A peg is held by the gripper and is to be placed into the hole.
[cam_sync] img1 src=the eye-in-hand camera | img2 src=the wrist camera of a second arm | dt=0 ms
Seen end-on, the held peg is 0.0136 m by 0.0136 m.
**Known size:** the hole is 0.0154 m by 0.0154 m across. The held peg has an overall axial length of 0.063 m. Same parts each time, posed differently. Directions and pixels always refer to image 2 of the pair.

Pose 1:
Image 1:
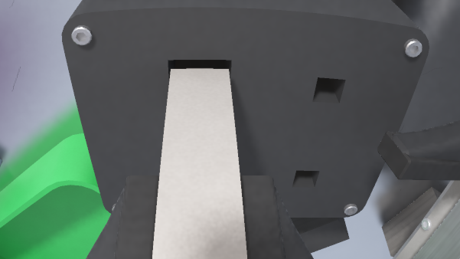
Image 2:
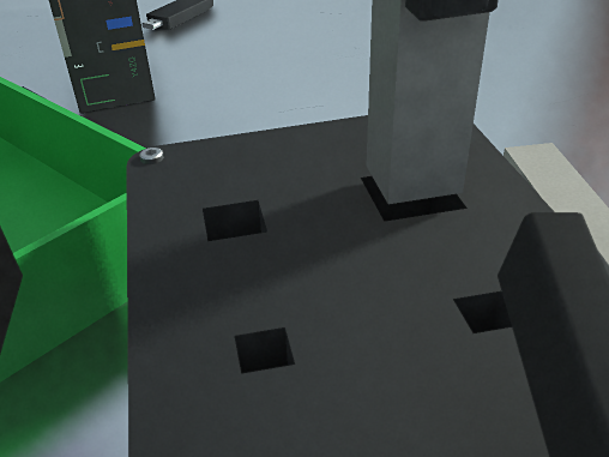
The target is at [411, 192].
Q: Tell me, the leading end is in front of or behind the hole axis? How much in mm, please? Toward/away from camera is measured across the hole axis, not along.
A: 0.0 mm
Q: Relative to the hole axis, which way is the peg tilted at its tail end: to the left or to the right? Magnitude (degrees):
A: 0°
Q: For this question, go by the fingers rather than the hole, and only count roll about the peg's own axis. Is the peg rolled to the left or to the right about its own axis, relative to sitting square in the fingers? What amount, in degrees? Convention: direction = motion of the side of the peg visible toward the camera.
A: 0°

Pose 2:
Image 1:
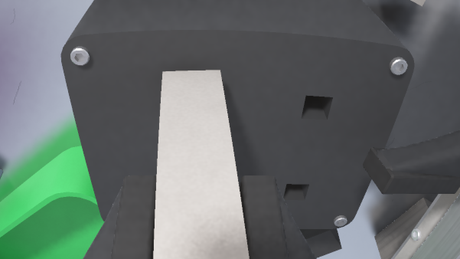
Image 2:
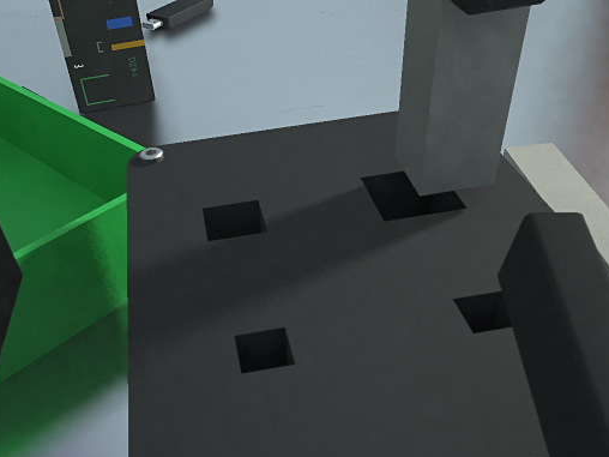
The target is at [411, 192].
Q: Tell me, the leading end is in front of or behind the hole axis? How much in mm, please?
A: Behind, 2.3 mm
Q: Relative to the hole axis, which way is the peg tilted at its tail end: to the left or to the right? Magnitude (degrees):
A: Right, 1°
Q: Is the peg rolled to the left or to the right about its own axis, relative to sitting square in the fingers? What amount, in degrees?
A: 0°

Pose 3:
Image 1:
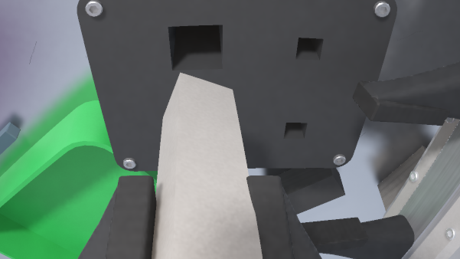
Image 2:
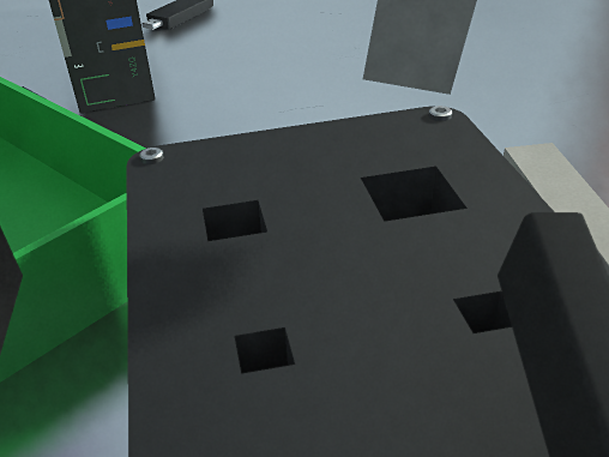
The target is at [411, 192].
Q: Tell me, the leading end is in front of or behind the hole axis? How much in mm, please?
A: In front, 1.0 mm
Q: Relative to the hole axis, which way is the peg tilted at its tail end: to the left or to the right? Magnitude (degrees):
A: Right, 9°
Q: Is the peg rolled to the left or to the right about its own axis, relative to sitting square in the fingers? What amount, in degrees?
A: Left, 21°

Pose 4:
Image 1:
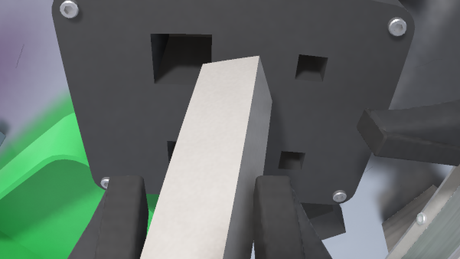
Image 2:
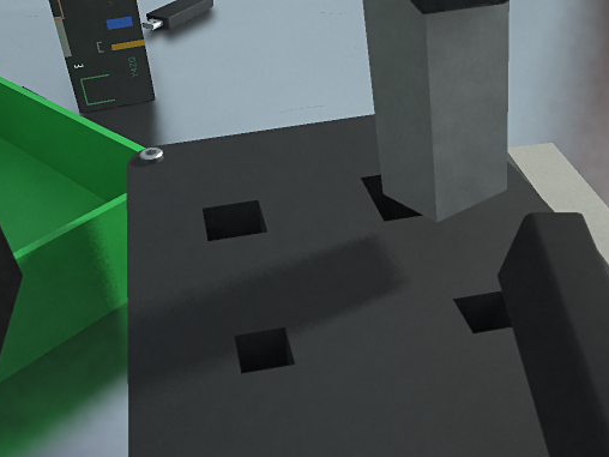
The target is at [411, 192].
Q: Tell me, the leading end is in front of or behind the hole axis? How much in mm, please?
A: In front, 13.6 mm
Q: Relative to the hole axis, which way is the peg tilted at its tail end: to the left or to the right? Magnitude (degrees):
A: Left, 8°
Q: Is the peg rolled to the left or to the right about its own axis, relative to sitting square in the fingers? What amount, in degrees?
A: Right, 20°
